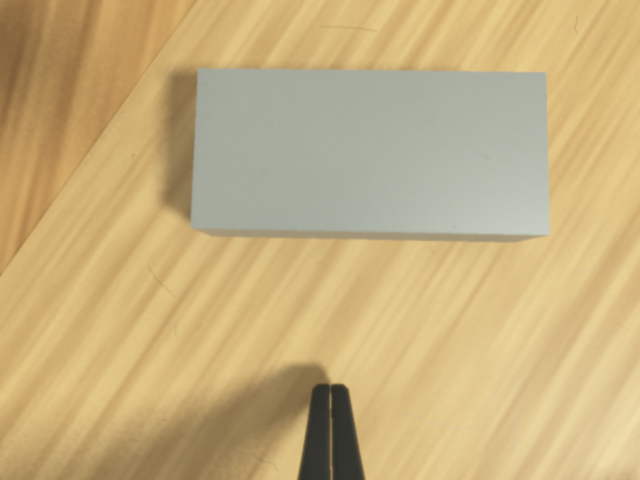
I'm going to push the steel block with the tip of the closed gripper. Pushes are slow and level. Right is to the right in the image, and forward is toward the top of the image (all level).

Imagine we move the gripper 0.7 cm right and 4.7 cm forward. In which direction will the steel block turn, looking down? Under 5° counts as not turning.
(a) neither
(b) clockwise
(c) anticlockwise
a

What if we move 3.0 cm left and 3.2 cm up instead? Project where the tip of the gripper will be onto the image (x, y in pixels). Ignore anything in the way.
(135, 440)
